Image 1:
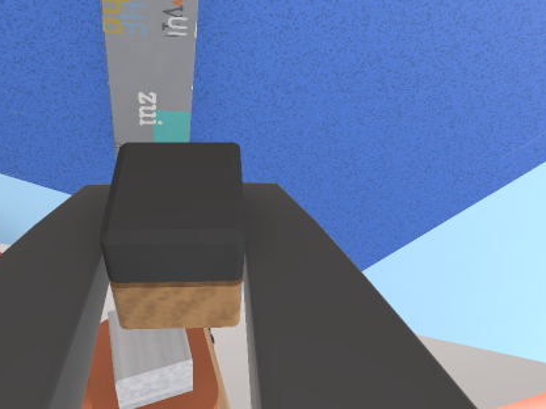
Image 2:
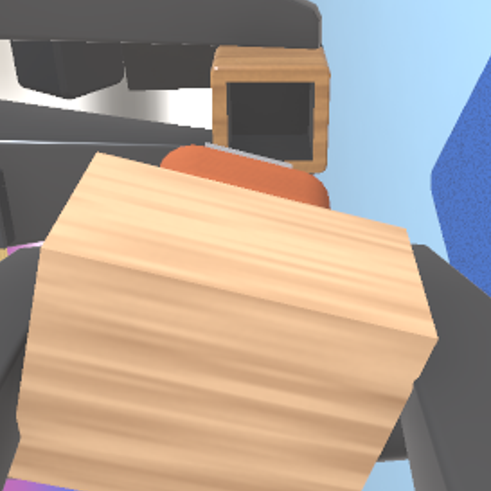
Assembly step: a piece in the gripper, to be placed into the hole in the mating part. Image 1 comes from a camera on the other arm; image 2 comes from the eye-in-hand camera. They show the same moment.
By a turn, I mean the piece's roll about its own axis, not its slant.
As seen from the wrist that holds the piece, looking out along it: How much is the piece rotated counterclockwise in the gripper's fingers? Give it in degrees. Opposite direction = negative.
-15

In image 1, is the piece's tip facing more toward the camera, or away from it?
toward

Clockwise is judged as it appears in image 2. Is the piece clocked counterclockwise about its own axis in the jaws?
no

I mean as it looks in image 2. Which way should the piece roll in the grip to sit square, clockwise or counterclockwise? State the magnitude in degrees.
15° counterclockwise

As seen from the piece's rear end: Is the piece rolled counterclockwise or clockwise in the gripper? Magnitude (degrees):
15° clockwise
